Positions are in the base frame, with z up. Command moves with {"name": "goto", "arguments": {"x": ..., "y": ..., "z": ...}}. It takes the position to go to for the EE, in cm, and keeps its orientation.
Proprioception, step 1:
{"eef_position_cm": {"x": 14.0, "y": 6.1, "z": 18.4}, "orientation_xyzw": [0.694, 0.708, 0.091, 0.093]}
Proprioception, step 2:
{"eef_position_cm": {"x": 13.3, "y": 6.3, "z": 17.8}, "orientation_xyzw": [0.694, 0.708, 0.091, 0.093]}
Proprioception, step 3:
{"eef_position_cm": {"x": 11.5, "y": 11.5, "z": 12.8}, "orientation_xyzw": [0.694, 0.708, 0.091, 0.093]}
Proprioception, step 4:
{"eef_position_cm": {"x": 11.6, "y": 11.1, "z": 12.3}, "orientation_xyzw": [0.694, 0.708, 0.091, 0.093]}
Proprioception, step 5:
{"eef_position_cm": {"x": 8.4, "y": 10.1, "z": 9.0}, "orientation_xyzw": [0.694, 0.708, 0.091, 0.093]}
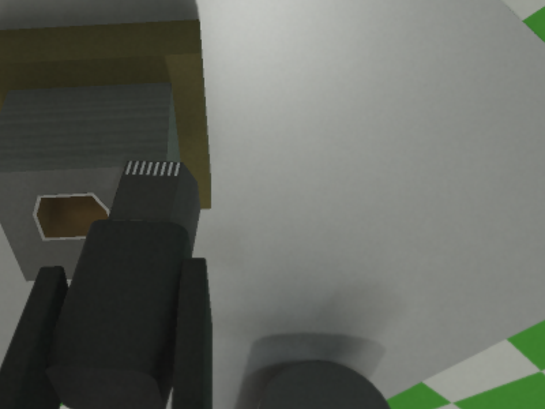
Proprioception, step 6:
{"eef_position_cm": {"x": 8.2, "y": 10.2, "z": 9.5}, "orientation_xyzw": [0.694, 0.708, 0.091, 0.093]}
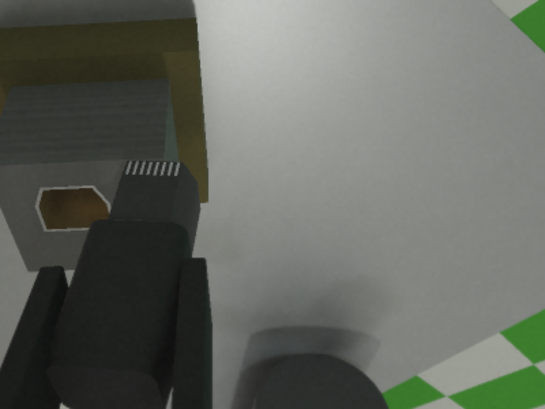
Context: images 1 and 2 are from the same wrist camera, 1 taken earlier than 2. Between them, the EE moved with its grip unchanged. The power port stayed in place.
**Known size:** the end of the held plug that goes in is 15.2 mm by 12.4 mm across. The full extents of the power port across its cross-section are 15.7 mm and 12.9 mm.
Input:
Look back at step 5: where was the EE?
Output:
{"x": 8.4, "y": 10.1, "z": 9.0}
